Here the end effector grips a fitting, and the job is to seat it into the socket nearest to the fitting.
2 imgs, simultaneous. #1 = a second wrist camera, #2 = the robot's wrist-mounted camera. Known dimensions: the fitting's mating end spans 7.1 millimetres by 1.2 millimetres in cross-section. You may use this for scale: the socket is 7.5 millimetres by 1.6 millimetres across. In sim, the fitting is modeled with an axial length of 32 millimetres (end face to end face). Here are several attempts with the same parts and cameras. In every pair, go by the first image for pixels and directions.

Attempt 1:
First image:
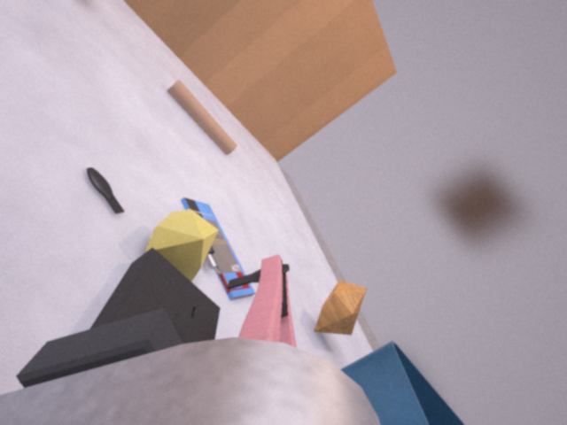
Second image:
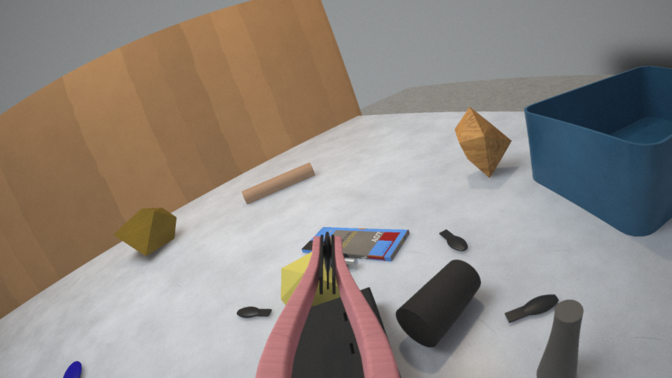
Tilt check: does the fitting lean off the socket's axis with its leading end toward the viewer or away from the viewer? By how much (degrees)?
9 degrees toward
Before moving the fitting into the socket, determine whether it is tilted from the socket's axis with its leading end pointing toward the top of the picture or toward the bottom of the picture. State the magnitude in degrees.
17 degrees up
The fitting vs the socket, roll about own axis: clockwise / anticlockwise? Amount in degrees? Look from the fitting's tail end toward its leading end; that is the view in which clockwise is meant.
5 degrees clockwise
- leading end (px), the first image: (228, 284)
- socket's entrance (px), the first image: (193, 312)

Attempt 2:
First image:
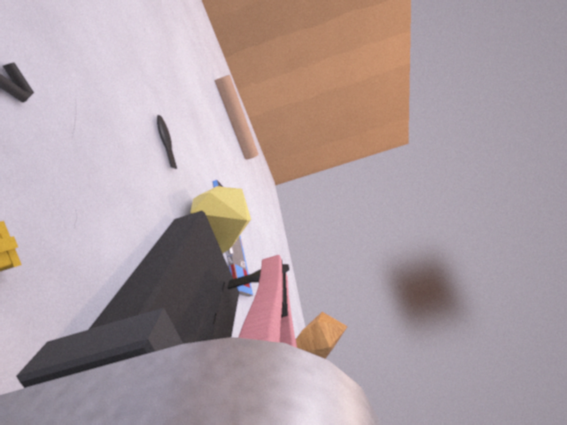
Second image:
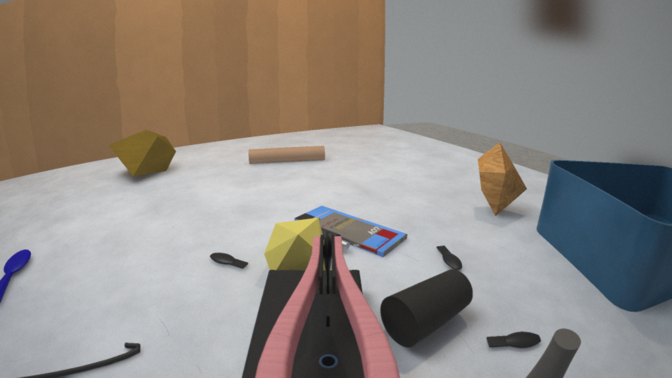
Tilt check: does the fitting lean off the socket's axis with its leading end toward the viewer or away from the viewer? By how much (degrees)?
0 degrees
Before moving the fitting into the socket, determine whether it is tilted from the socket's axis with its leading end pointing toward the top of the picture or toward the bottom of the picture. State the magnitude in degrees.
0 degrees
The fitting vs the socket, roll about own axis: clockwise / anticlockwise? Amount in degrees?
0 degrees
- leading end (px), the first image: (228, 284)
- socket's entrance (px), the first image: (223, 286)
